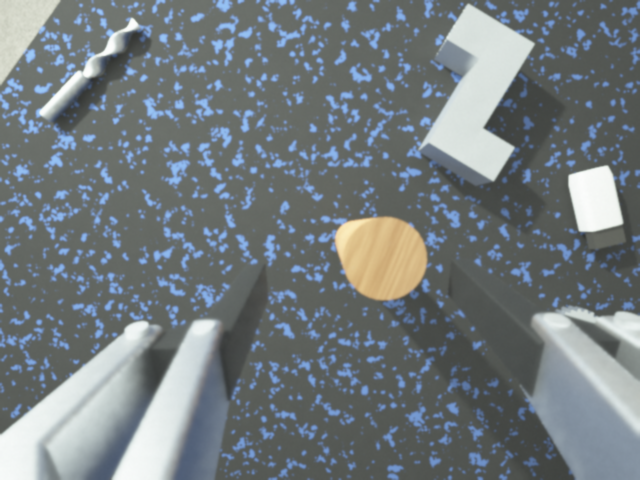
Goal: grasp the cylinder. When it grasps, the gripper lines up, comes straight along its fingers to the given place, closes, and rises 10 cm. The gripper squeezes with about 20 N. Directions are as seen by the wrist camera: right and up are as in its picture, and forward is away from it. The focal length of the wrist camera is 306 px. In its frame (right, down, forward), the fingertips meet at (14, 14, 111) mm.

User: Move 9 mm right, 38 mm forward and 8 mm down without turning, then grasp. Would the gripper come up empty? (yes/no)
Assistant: yes

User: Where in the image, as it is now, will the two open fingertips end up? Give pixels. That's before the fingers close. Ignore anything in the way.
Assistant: (298, 287) and (434, 283)

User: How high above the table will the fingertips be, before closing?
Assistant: 70 mm

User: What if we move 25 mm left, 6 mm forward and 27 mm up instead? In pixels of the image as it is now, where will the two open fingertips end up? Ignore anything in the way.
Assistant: (205, 211) and (376, 205)

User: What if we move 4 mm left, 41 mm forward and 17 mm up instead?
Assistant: (273, 236) and (406, 232)
